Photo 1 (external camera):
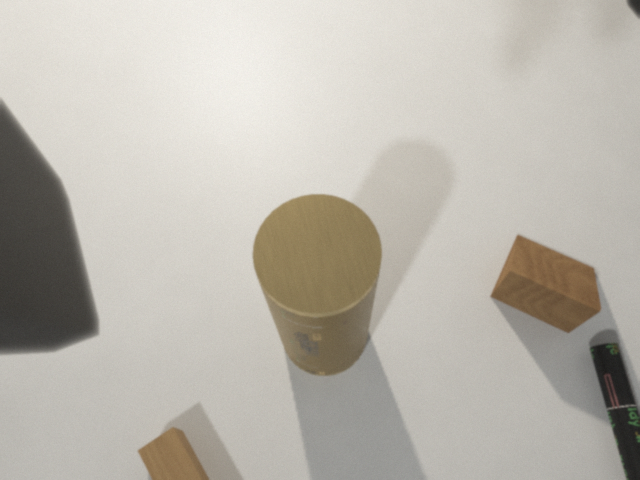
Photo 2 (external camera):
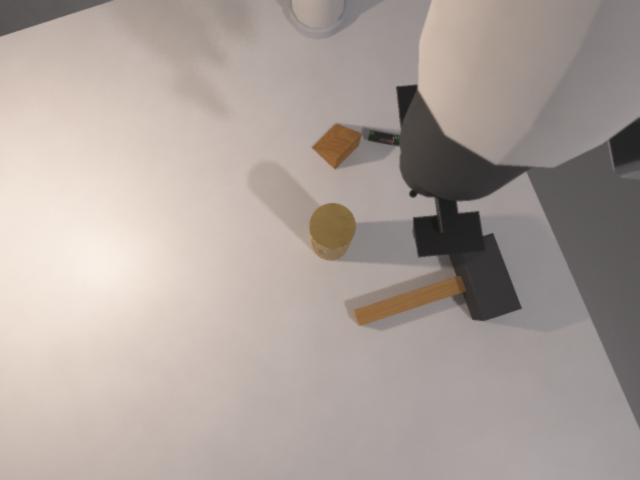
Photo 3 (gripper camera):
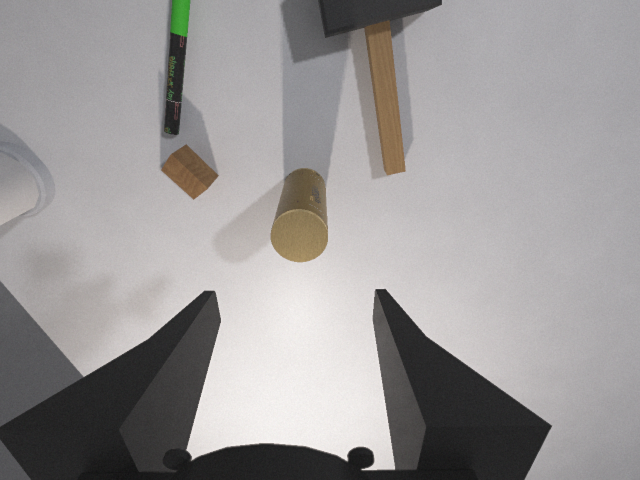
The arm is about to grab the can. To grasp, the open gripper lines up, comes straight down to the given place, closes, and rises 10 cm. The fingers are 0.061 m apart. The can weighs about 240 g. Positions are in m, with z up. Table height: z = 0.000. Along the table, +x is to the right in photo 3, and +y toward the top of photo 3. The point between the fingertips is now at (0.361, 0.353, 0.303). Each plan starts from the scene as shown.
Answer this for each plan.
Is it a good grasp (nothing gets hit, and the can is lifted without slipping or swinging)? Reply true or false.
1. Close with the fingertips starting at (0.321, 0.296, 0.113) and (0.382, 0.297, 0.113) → true
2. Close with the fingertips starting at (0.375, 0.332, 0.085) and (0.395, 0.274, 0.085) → false
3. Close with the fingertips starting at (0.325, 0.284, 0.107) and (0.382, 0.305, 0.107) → true
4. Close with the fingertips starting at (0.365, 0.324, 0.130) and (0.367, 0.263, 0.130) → true
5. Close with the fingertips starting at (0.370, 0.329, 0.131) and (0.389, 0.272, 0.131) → false
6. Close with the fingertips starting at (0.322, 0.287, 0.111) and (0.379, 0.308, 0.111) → true
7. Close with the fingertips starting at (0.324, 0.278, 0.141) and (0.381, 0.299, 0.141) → false
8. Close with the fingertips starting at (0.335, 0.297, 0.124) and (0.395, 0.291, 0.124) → false
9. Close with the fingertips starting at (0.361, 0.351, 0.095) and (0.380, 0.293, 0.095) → false
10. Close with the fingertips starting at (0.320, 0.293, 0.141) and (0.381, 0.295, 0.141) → false
